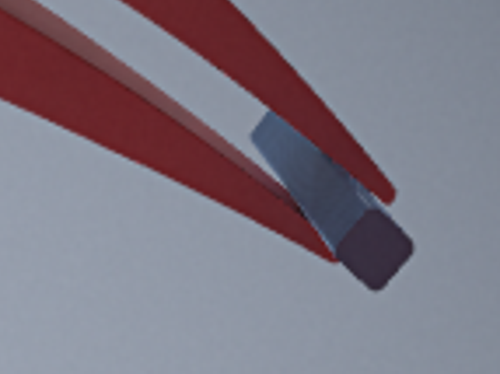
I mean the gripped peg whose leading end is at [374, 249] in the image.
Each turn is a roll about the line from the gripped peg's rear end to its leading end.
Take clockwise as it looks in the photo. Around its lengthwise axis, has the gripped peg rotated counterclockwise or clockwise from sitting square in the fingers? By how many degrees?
Clockwise, 1°
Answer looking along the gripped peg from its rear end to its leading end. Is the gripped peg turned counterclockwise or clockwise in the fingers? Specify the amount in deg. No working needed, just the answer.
Counterclockwise, 1°
